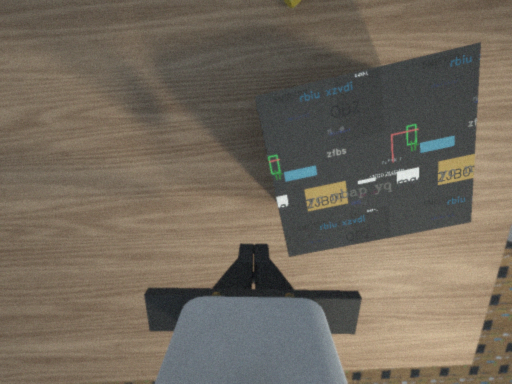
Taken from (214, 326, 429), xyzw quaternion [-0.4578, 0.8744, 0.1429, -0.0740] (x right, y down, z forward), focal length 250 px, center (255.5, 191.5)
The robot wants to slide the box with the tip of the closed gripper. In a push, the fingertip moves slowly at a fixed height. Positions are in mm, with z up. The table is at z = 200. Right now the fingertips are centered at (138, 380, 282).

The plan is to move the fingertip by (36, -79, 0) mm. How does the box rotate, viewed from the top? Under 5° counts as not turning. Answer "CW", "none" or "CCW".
CW

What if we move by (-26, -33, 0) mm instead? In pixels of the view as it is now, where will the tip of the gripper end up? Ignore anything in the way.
(315, 257)

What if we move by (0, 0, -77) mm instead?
(254, 210)
